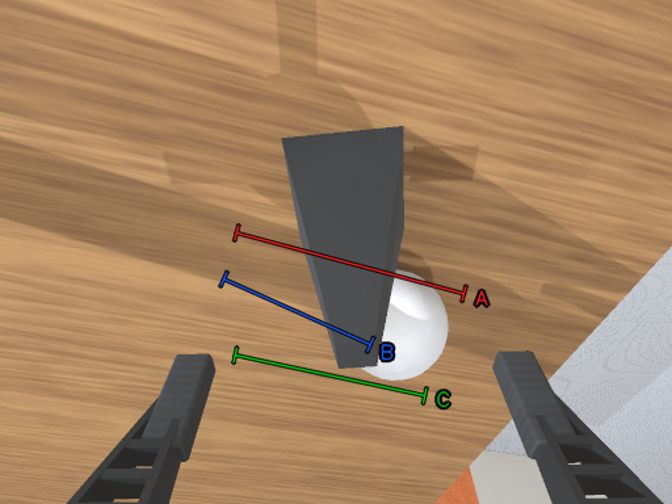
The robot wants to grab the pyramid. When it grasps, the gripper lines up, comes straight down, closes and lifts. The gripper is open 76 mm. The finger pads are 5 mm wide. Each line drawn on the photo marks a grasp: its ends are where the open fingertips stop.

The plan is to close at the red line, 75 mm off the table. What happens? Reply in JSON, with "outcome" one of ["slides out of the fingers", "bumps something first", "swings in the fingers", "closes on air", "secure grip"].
{"outcome": "slides out of the fingers"}
